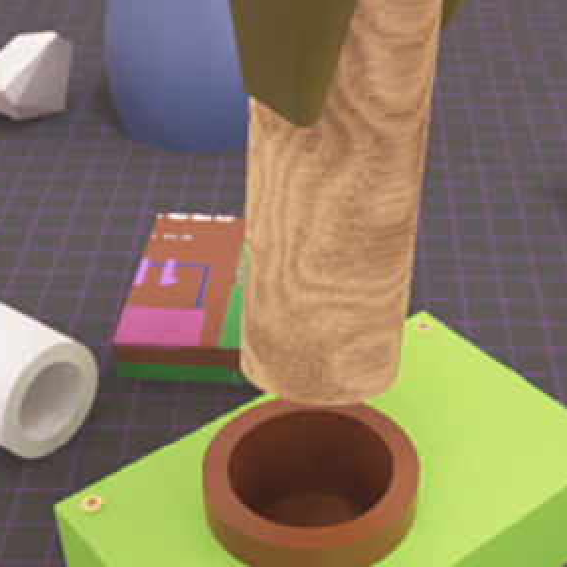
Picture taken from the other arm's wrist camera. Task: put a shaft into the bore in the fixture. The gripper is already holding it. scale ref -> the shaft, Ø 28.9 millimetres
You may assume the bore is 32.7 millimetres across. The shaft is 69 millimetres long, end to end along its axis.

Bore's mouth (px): (311, 465)
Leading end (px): (320, 364)
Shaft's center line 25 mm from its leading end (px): (330, 236)
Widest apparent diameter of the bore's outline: 167 px
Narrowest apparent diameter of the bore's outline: 118 px
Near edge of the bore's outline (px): (311, 528)
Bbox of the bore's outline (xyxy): [227, 409, 394, 528]
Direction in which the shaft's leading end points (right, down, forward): [-0.08, 0.88, 0.47]
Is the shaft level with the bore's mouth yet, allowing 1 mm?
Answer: No
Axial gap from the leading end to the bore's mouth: 25 mm
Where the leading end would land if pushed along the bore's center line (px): (320, 463)
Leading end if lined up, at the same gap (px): (310, 366)
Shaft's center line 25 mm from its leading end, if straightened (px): (320, 249)
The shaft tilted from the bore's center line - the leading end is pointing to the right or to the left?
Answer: Left
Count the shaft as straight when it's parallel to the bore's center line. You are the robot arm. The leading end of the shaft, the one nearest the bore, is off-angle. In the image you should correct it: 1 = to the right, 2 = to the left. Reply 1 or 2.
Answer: 1
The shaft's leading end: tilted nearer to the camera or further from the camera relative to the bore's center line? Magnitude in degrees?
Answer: 11.2 deg nearer
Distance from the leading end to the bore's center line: 2 mm
